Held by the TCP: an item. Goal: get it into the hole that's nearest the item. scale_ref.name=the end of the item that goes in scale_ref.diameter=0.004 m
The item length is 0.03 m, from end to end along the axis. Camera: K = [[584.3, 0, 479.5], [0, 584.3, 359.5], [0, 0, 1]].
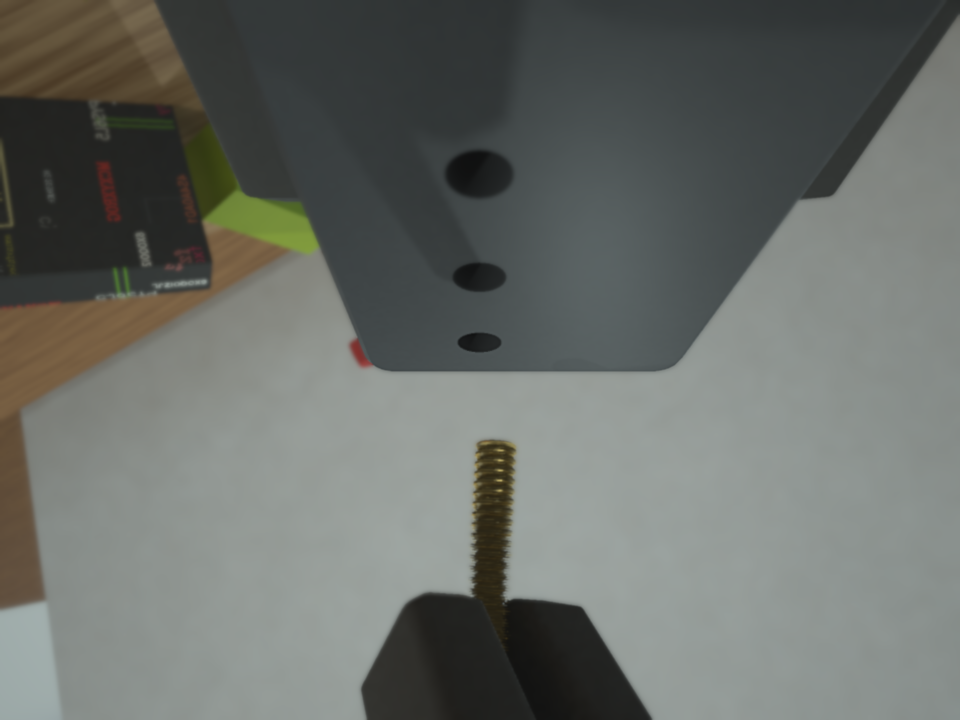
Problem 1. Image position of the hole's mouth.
(479, 342)
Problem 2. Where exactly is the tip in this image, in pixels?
(496, 444)
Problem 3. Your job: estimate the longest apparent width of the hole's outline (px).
44
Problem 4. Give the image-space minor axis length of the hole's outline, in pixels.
20
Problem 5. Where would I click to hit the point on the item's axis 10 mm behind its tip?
(490, 560)
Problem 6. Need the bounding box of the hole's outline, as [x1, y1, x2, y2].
[457, 332, 501, 352]
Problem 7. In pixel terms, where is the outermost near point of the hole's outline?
(479, 332)
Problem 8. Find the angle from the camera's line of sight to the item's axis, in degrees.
76
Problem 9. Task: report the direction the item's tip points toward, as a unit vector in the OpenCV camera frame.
[0.06, -0.92, 0.38]
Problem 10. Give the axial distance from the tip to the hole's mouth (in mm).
10.3
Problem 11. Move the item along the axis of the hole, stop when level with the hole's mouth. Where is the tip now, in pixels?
(494, 342)
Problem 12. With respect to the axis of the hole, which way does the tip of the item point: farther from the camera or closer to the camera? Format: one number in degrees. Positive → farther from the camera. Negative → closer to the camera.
-3
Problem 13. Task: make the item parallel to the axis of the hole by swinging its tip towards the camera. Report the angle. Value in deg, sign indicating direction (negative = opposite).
-3
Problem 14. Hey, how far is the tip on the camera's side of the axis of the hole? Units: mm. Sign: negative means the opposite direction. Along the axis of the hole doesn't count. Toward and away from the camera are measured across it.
0.0
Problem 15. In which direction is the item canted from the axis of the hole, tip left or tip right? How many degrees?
4° right
